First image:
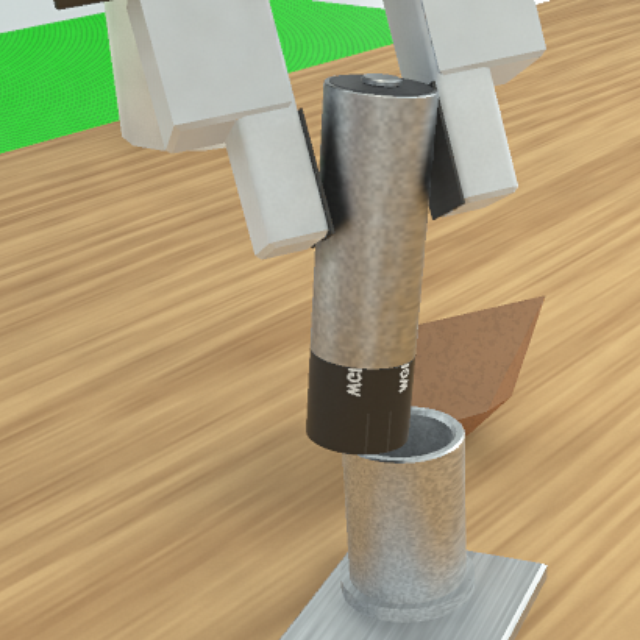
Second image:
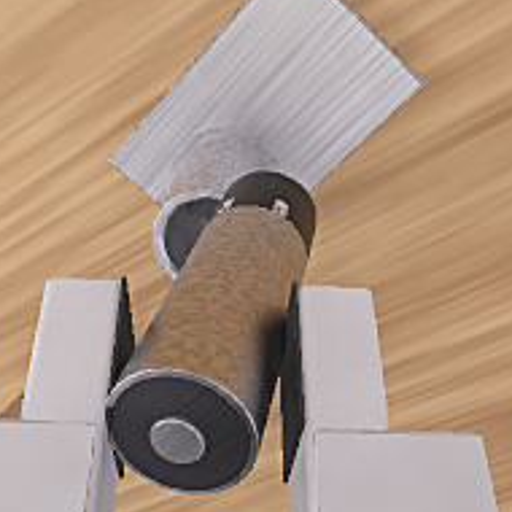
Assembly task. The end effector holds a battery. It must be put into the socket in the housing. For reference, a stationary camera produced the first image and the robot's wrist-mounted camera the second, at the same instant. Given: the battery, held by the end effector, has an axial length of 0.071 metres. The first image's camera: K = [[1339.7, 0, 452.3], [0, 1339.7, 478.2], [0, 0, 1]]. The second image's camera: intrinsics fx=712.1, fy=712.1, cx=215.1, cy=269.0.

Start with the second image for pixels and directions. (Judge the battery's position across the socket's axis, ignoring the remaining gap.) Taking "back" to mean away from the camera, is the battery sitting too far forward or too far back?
too far forward
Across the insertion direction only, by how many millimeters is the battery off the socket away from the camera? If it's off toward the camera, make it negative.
-13 mm
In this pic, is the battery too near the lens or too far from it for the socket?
Too near
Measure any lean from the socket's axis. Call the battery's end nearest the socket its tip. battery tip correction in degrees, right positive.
-7
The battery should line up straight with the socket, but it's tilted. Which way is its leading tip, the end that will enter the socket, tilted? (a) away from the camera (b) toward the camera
b
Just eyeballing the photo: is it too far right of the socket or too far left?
It's too far right.
